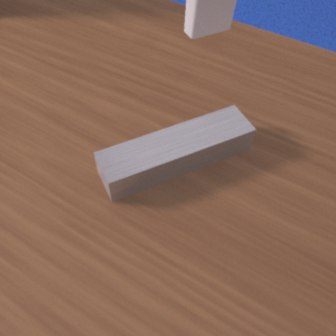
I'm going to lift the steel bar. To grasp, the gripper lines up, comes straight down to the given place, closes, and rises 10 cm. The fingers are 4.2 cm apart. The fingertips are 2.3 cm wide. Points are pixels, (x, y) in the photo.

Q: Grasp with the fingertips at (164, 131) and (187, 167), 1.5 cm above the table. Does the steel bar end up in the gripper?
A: Yes.
